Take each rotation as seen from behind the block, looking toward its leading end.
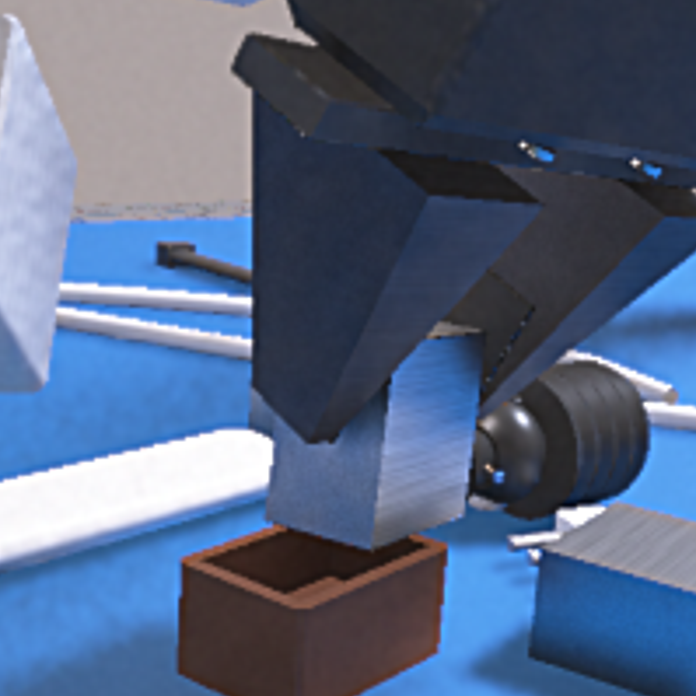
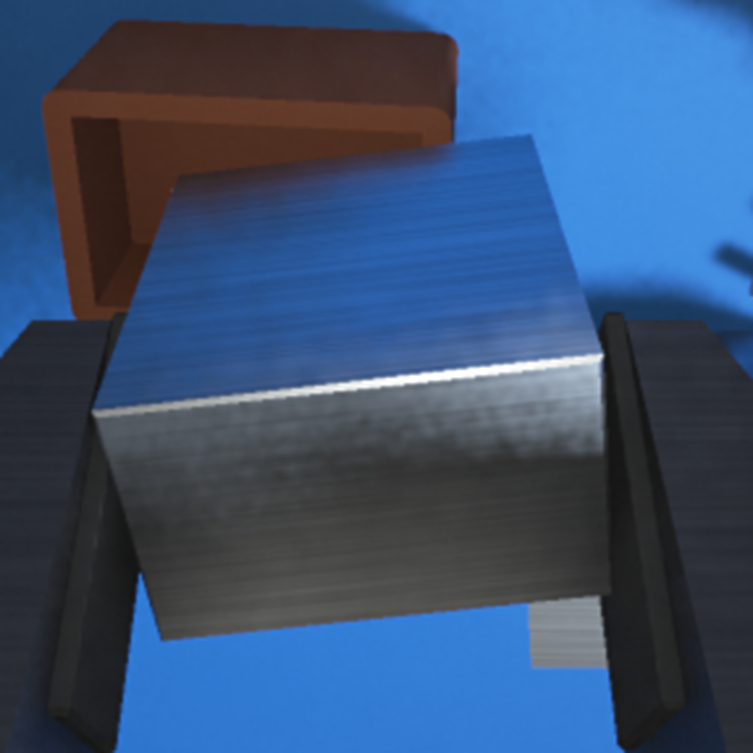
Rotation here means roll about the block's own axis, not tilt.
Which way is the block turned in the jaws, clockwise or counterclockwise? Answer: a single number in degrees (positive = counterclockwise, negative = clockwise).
8
